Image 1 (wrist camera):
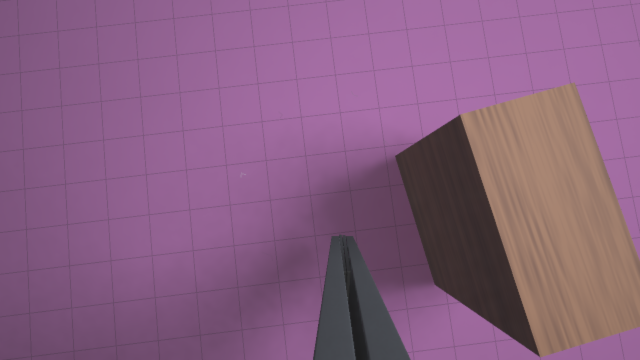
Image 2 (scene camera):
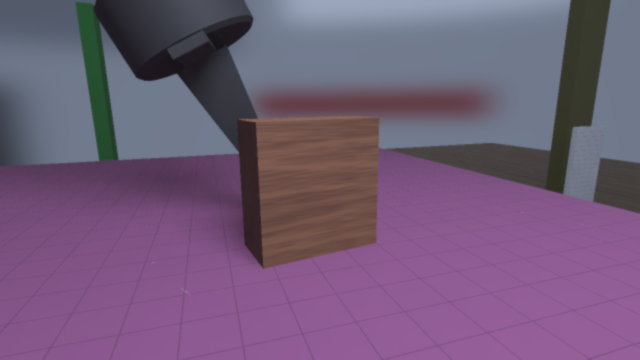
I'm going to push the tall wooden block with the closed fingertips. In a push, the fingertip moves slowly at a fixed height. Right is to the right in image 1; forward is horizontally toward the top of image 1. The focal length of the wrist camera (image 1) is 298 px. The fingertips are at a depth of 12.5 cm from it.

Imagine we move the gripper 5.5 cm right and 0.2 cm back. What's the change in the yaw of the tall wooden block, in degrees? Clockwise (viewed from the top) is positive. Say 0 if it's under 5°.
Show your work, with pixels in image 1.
The push goes from [341, 248] to [472, 252].
In image 1, it goes mostly right.
The center of mass is at [485, 211]. Projected to the push's height, it's at [471, 211].
The push's line passes below the center of mass.
Pushing right, below the center of mass, turns it counterclockwise.
Answer: -25

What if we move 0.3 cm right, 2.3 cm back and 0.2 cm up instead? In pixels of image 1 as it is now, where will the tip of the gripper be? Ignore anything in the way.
[348, 305]
